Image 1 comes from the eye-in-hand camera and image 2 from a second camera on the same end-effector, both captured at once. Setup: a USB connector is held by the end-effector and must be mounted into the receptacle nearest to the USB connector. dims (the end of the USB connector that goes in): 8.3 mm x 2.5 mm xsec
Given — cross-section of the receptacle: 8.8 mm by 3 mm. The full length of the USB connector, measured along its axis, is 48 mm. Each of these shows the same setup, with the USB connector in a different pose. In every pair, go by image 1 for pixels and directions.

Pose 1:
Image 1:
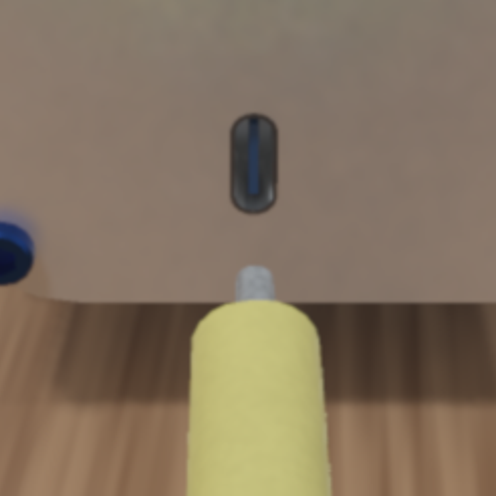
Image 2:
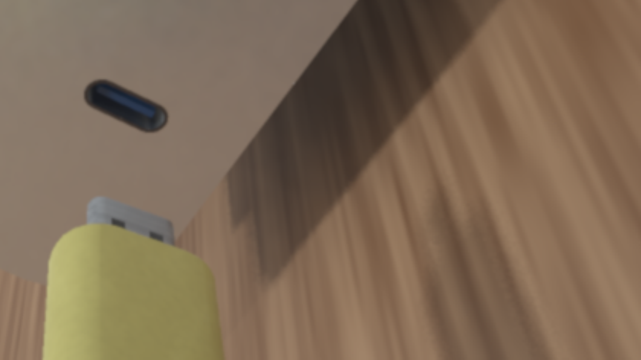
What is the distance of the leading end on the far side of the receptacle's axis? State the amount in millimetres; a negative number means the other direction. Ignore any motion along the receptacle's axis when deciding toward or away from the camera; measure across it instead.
0.1
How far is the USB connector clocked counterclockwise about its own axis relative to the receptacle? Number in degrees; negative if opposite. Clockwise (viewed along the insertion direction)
5
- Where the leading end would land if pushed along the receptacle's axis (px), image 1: (255, 165)
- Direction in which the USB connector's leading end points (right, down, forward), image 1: [0.00, -0.44, 0.90]

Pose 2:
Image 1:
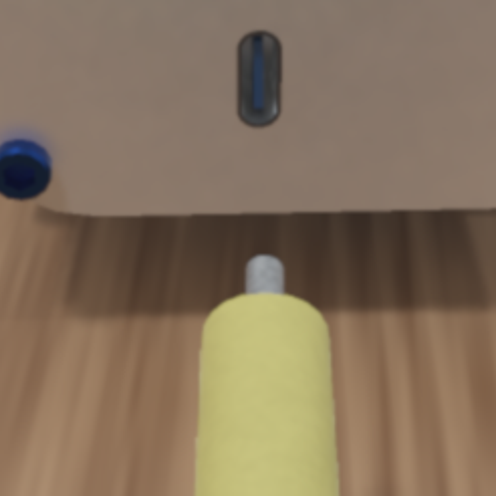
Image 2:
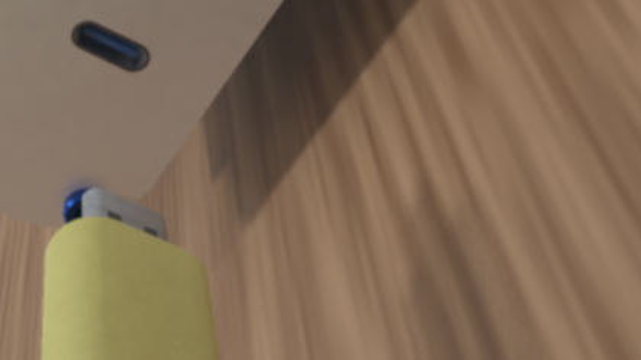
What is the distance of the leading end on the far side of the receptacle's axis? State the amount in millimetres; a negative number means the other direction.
0.9
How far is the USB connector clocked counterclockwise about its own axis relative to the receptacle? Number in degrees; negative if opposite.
0
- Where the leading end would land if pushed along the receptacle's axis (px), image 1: (247, 90)
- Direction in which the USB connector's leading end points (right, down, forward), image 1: [0.01, -0.47, 0.88]

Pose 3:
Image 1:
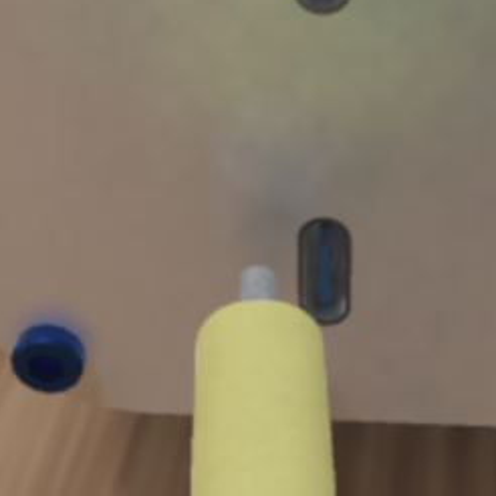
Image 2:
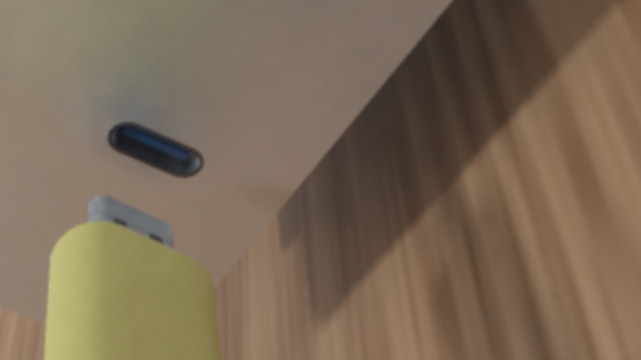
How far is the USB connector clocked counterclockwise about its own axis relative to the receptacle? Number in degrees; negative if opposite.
-2
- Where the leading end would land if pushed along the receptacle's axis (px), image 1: (262, 268)
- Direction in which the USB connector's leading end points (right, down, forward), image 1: [0.00, -0.44, 0.90]
